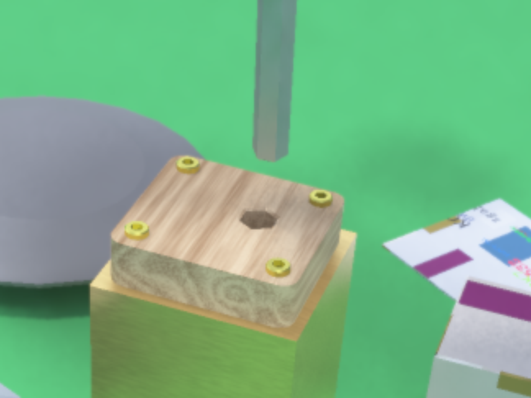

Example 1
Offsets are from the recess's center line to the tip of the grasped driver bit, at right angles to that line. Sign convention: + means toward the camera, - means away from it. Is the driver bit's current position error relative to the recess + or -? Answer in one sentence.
The error is -.
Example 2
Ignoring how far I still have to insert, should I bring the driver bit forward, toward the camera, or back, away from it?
I should bring it forward.
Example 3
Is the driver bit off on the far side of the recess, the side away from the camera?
Yes
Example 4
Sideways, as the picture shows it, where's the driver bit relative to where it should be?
Too far right
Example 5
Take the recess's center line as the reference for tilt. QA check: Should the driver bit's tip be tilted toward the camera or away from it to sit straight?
The tip should be tilted 6° toward the camera.
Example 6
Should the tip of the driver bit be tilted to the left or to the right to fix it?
The tip should be tilted to the left.
